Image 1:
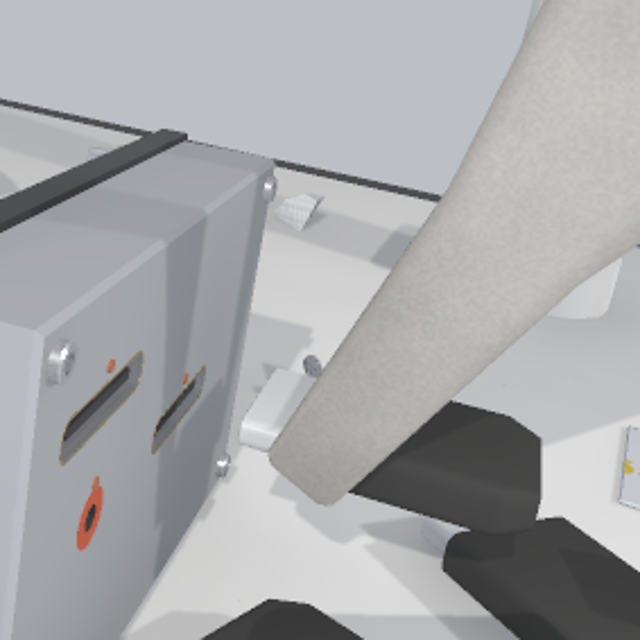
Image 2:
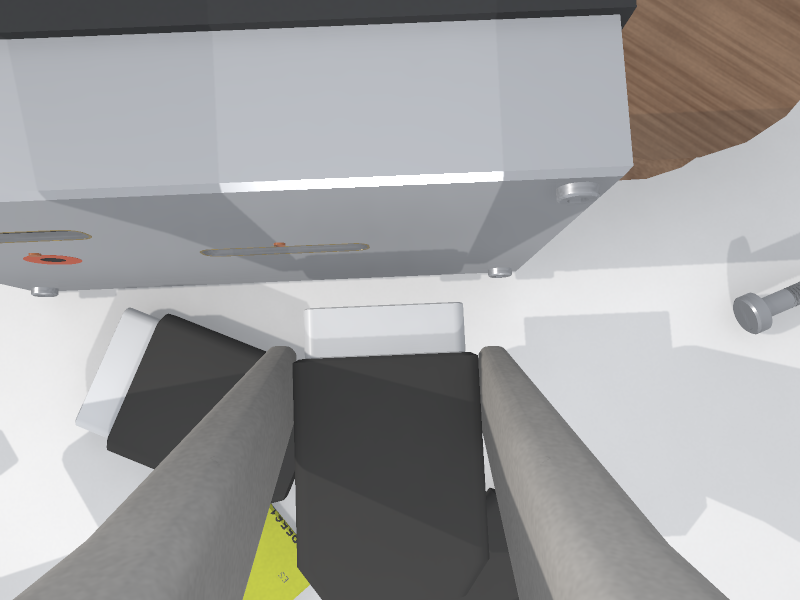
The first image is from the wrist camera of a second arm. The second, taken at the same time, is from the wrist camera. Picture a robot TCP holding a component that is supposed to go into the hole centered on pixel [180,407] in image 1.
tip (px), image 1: x=258, y=403
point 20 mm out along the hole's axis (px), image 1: x=288, y=438
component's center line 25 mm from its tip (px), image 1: x=388, y=440
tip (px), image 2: x=383, y=306
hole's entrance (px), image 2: x=285, y=250
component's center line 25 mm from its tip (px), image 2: x=388, y=443
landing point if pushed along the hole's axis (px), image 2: x=381, y=249
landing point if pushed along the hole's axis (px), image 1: x=205, y=388
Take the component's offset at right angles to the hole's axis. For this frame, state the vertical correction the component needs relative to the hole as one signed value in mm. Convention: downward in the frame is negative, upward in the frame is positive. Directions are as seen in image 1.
-4.7 mm
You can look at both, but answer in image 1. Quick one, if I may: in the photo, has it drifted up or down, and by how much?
Up, 4.7 mm
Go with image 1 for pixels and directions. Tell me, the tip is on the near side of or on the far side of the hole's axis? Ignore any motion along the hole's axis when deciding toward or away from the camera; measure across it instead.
far side
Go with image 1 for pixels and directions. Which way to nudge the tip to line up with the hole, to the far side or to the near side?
near side
